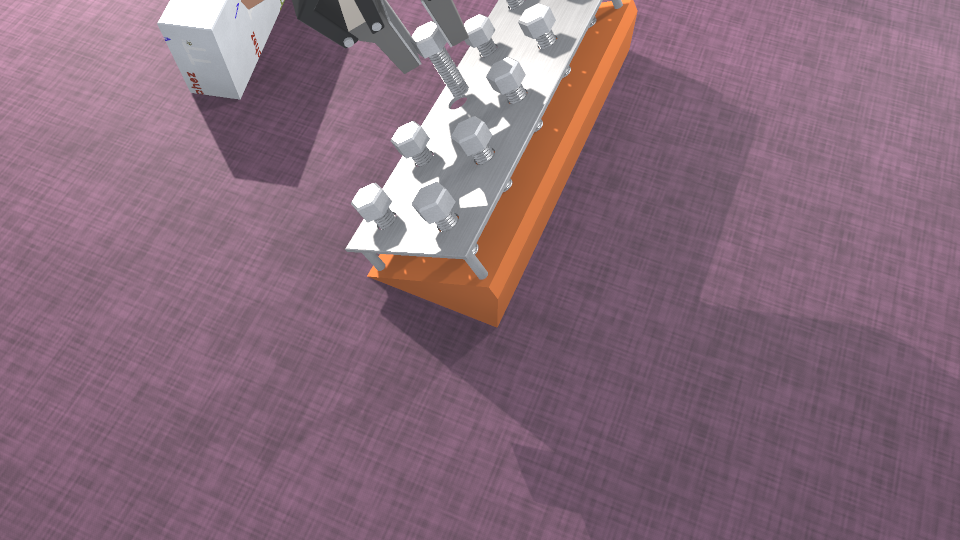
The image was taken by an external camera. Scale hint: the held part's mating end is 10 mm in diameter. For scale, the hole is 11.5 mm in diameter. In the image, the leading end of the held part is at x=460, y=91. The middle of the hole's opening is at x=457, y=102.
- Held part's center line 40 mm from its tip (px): x=424, y=31
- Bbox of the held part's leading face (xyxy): [453, 85, 468, 98]
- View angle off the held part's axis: 59°
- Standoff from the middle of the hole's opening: 4 mm
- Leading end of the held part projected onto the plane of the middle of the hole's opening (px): x=464, y=97
